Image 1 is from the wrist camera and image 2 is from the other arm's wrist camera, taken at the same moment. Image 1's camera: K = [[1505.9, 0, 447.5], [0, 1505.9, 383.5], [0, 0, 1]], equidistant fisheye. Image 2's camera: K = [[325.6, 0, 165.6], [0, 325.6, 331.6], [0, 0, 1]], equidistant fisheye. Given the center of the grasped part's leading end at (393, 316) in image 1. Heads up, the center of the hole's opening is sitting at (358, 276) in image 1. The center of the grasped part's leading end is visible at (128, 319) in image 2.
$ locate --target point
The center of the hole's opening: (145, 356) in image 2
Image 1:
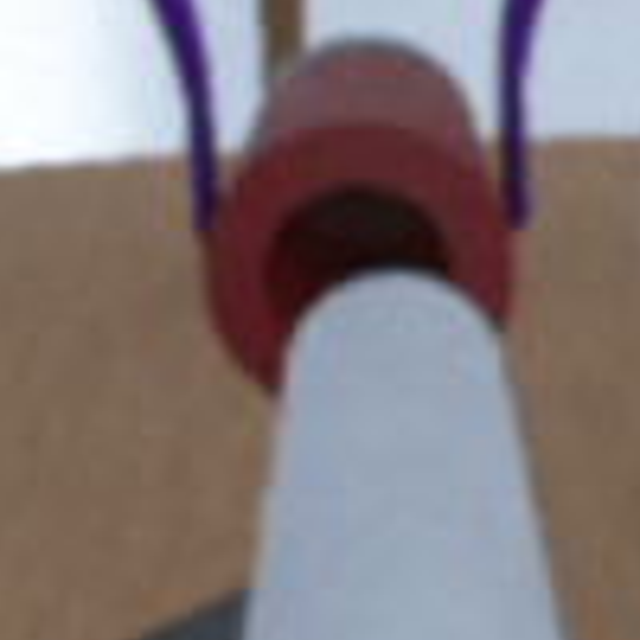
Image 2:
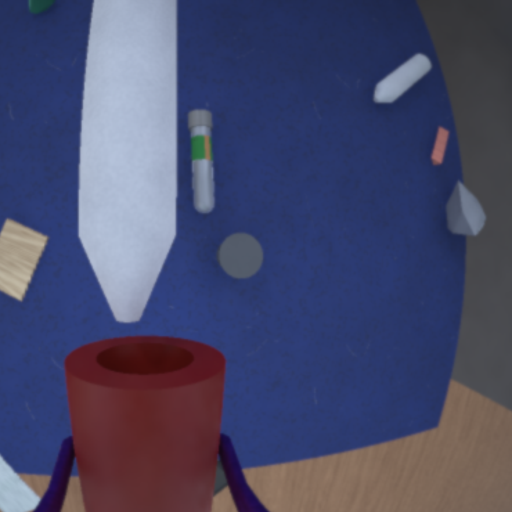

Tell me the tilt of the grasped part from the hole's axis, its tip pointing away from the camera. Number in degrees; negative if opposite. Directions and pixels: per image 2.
0
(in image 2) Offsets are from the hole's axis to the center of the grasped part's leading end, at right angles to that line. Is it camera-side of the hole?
No.
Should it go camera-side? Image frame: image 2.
Yes.
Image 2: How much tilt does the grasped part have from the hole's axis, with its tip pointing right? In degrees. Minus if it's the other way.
0
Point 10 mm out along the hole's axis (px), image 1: (357, 305)
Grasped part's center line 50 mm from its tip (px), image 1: (398, 537)
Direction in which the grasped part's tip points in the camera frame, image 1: [-0.04, -0.36, 0.93]
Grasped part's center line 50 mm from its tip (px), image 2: (130, 93)
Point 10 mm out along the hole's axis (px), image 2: (144, 310)
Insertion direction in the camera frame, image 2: [-0.01, 0.97, 0.25]
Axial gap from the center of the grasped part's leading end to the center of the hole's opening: 7.6 mm
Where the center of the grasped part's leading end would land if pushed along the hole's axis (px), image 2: (128, 353)
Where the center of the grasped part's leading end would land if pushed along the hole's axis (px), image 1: (392, 293)
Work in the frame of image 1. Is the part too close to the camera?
No.
